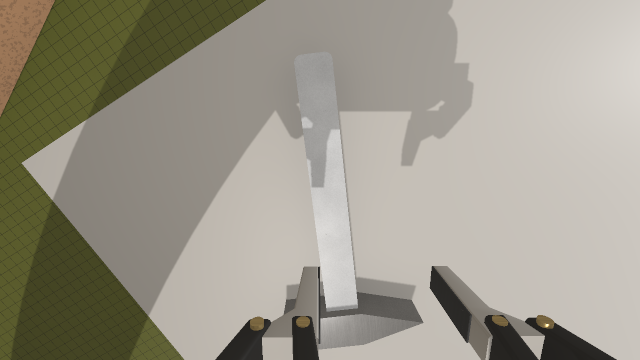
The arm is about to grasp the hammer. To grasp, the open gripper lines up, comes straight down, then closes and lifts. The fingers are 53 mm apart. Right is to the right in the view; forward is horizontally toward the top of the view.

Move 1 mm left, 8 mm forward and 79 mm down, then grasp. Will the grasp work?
No.

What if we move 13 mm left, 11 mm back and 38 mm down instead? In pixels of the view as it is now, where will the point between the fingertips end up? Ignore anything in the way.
(341, 259)

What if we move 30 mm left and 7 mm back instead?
(313, 291)

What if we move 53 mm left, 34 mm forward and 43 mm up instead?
(233, 254)

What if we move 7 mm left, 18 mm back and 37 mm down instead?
(351, 271)

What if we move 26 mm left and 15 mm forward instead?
(321, 247)

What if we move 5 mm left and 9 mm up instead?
(368, 288)

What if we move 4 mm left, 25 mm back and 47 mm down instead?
(353, 271)
